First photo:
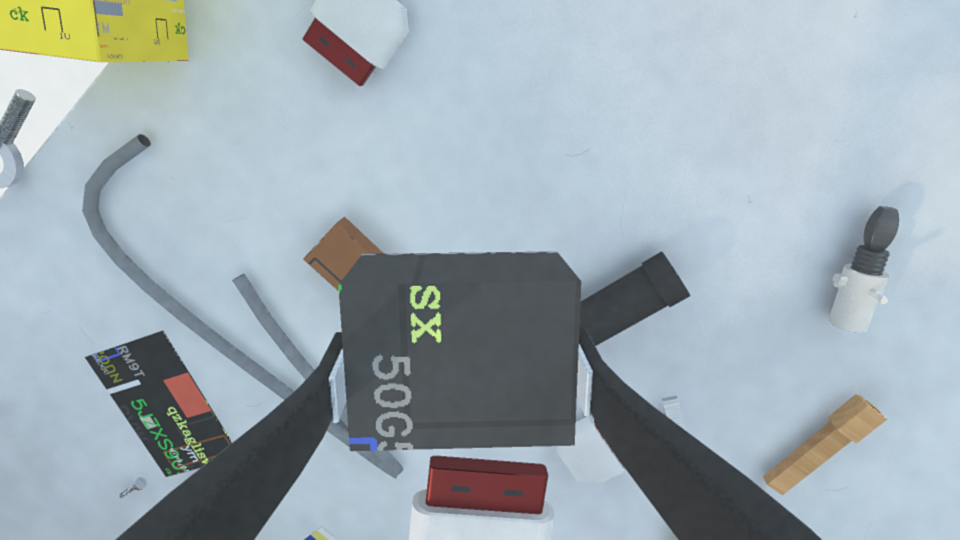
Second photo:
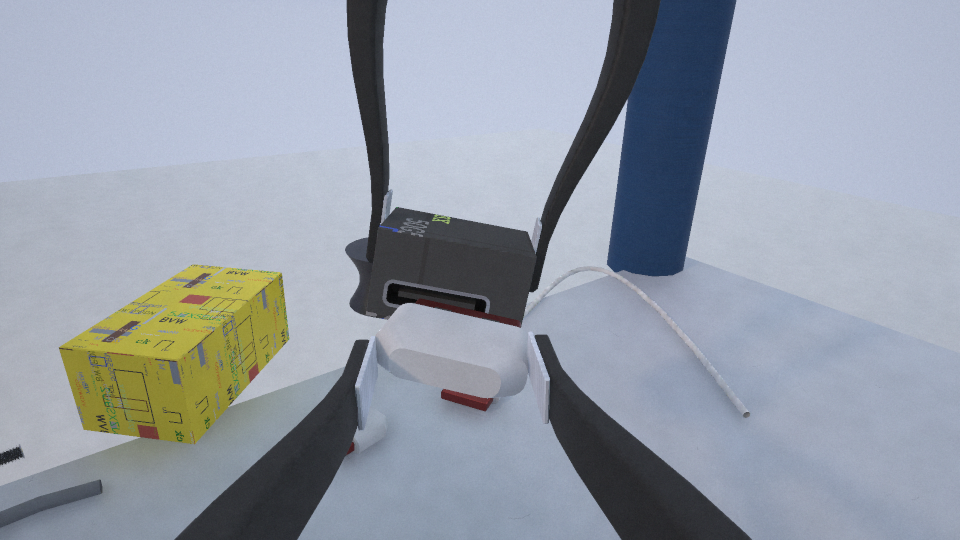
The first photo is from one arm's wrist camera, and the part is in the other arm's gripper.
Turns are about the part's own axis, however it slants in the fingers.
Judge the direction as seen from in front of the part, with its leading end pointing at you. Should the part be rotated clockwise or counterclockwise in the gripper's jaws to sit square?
clockwise
